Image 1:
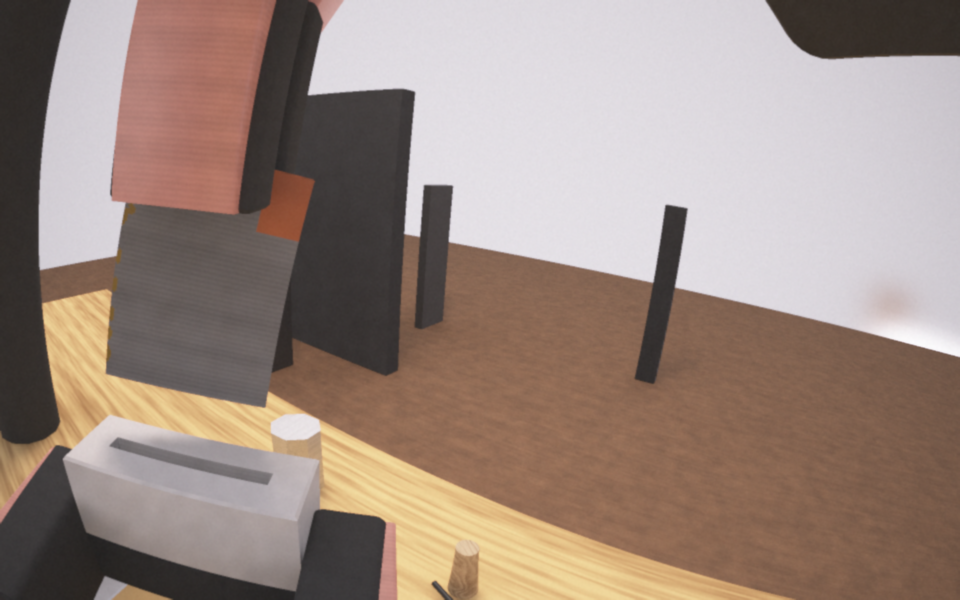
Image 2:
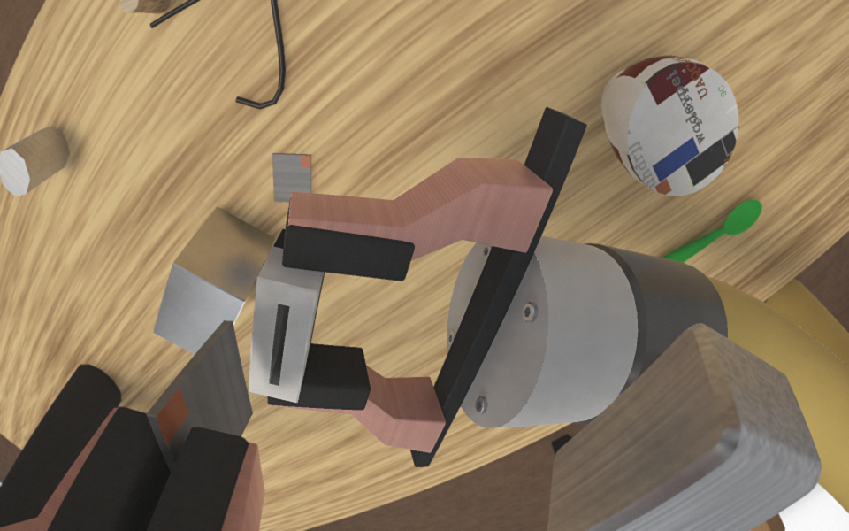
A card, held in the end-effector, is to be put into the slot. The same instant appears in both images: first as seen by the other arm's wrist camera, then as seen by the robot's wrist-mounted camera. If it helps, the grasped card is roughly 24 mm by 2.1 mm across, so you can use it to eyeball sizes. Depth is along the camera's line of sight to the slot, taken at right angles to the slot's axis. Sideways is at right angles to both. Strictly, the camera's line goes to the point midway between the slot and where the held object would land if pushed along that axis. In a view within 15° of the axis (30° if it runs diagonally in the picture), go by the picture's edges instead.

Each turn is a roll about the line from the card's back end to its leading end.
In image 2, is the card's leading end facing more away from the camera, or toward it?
Away
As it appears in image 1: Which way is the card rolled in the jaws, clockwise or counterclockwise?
Counterclockwise
